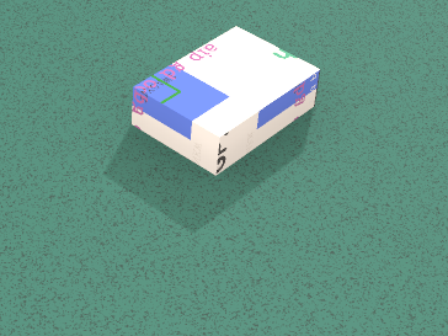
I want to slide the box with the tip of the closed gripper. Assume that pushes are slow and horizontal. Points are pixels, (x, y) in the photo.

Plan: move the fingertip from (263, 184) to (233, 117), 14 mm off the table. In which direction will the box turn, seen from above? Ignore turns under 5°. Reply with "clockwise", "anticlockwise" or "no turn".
clockwise
